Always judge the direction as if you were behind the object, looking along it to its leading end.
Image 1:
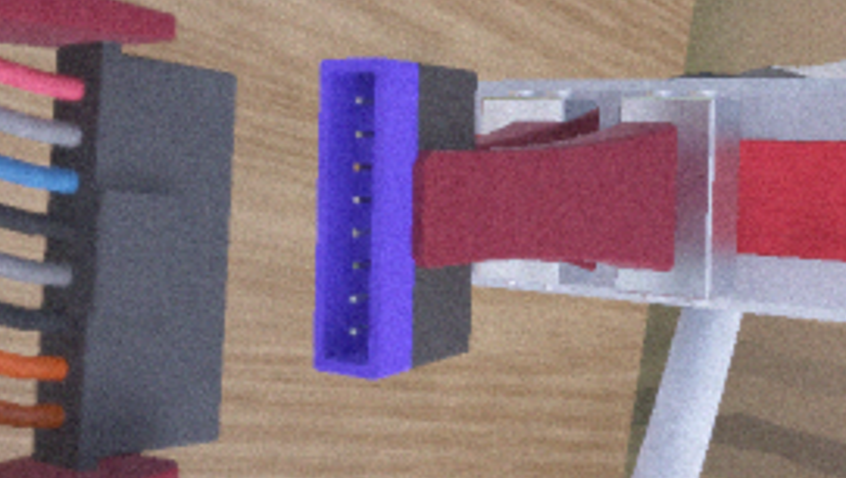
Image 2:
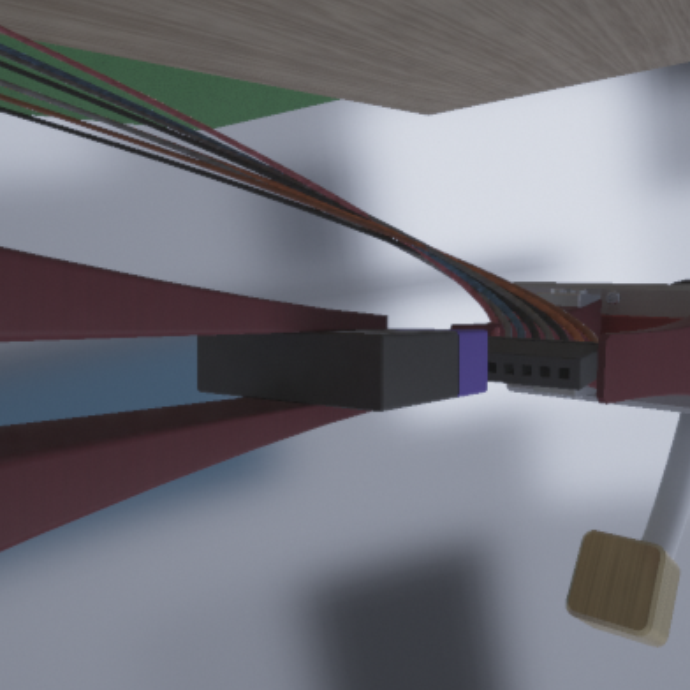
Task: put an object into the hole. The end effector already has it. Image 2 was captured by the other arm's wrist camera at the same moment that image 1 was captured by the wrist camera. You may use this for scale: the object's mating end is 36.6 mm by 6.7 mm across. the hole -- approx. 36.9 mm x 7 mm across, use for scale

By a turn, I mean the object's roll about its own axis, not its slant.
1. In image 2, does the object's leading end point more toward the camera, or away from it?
toward
